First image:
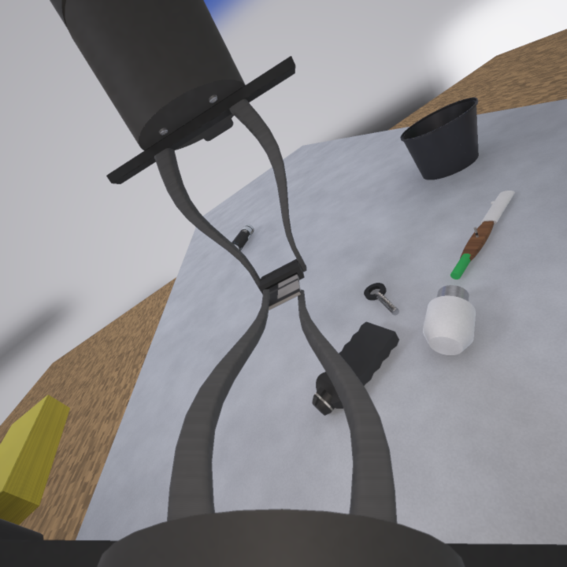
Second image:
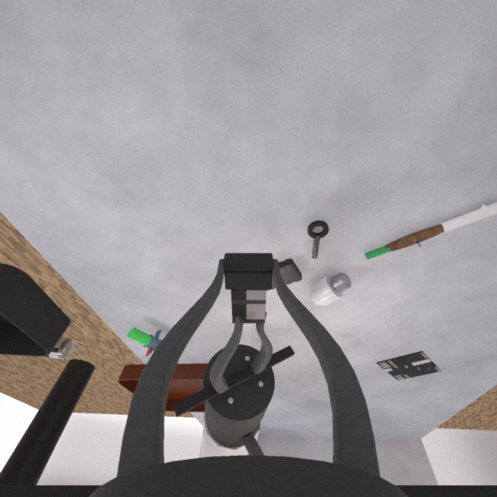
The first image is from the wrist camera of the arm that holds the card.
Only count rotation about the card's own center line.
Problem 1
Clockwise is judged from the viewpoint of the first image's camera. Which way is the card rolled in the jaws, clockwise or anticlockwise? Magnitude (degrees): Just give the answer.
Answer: Anticlockwise, 28.7°
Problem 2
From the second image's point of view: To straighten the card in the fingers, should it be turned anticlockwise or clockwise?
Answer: Anticlockwise
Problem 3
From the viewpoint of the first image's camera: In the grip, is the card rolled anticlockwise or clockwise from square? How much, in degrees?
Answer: Anticlockwise, 28.7°
